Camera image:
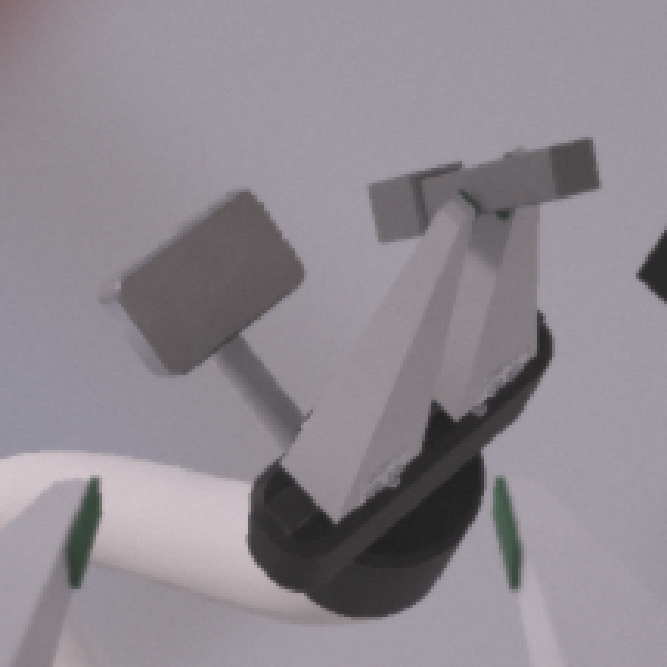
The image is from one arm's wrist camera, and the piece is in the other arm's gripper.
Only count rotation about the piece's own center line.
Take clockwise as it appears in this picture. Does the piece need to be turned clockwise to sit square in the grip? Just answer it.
No

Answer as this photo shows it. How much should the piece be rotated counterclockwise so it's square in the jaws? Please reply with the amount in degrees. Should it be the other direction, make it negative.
22

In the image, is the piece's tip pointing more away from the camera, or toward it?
Toward

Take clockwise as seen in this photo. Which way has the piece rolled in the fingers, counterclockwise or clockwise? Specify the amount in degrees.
Clockwise, 22 degrees

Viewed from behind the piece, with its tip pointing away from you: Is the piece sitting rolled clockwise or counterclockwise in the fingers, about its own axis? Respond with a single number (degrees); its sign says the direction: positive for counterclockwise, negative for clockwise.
22
